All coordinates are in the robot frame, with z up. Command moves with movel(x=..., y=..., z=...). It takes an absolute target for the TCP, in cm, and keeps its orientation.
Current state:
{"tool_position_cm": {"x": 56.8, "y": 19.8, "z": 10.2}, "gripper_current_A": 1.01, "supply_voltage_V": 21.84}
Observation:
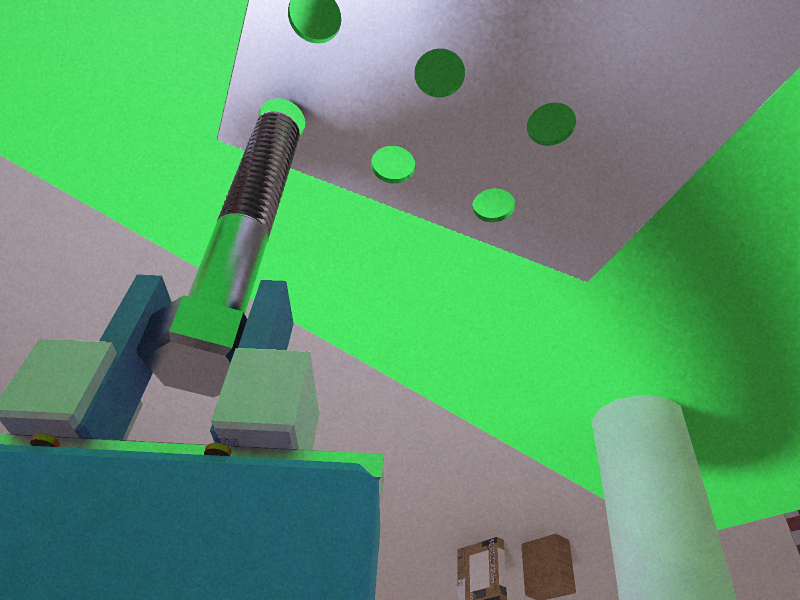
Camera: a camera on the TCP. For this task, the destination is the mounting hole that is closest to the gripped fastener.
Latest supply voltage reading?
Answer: 21.84 V
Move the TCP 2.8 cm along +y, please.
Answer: movel(x=56.8, y=22.6, z=10.2)
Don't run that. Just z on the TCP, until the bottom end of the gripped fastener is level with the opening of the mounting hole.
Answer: movel(x=56.8, y=19.8, z=9.4)
